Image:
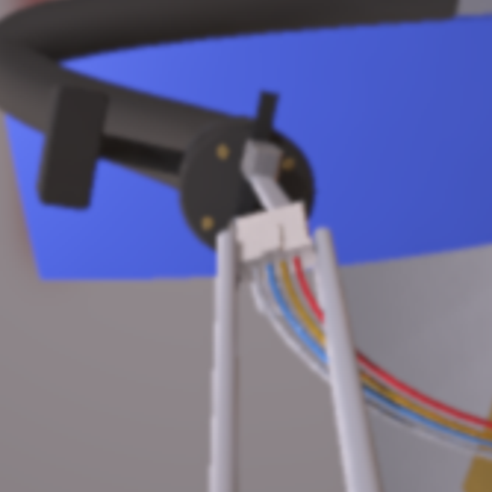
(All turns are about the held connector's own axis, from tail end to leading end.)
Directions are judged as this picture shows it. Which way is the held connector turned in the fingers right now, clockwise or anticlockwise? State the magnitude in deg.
17° anticlockwise
